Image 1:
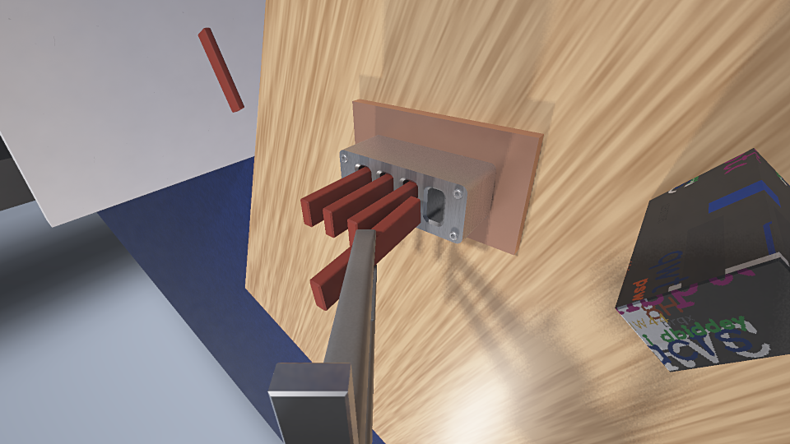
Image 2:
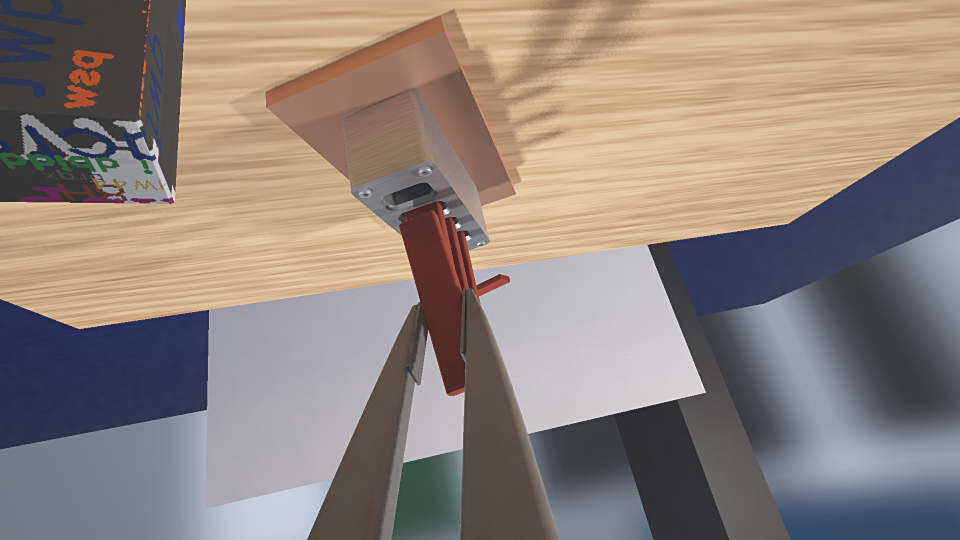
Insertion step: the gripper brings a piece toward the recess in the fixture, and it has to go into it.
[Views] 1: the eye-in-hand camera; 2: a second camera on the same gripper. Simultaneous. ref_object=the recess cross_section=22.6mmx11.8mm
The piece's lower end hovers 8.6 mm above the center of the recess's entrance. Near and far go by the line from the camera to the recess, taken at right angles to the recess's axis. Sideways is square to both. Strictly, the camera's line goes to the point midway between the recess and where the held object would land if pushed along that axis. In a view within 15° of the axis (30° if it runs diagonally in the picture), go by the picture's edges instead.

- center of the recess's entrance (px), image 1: (433, 206)
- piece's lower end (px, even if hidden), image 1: (416, 209)
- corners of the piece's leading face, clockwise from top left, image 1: (412, 196), (420, 199), (420, 221), (413, 218)
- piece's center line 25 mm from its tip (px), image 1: (391, 231)
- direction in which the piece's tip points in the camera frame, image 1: [0.60, -0.51, 0.61]
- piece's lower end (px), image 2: (417, 219)
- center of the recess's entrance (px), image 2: (408, 197)
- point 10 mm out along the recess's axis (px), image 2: (412, 215)
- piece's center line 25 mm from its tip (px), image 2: (432, 265)
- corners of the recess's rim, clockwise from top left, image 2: (380, 199), (426, 183), (435, 195), (392, 210)
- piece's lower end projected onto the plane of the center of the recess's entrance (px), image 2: (415, 203)
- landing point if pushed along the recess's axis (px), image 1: (424, 203)

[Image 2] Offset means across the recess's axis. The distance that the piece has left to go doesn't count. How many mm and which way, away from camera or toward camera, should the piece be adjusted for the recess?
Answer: 6.5 mm toward the camera.

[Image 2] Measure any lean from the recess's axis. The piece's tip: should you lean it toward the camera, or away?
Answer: toward

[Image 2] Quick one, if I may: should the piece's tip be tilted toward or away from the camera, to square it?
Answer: Toward
